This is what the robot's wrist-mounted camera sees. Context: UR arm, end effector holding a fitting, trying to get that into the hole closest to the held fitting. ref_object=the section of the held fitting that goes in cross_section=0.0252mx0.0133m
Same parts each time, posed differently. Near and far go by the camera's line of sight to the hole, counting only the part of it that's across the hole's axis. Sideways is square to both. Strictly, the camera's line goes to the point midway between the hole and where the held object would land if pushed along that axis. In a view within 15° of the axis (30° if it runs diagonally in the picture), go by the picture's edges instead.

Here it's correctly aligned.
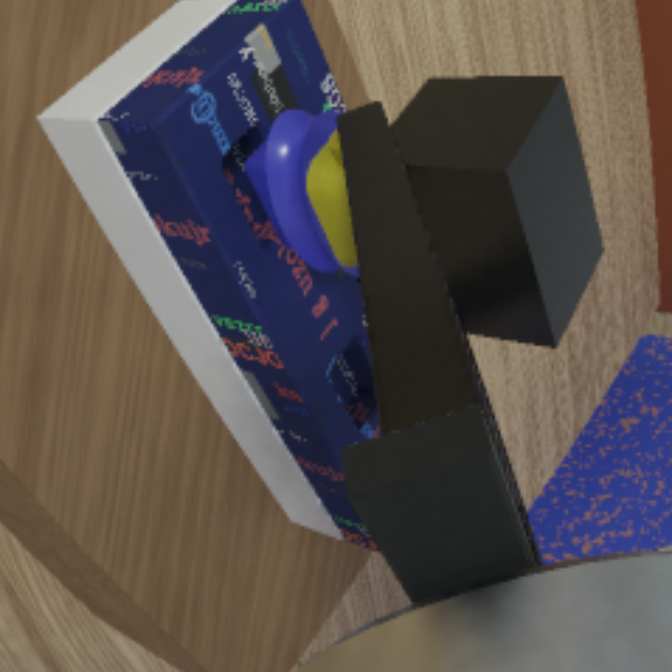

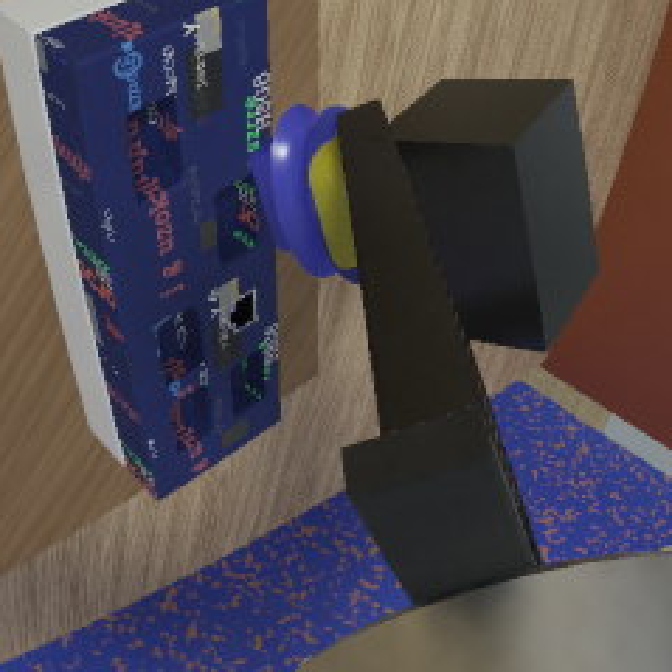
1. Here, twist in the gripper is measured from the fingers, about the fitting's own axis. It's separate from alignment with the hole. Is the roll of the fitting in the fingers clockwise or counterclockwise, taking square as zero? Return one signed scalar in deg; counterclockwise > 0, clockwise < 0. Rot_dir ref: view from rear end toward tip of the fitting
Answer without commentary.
-10.3
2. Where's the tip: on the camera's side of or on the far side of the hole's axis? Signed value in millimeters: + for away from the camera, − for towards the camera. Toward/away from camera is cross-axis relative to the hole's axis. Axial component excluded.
7.8
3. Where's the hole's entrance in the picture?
[158, 151]

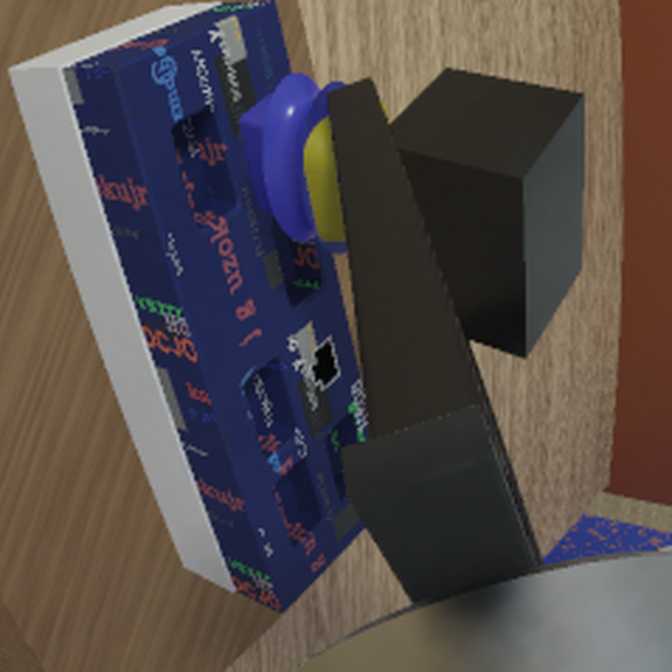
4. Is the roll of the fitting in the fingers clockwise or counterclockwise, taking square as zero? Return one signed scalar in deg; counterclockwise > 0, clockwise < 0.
-4.8
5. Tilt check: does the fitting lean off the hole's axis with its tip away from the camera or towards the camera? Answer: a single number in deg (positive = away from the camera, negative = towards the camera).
-4.9
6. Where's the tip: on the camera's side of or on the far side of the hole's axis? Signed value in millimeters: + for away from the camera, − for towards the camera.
0.7
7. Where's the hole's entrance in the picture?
[208, 168]
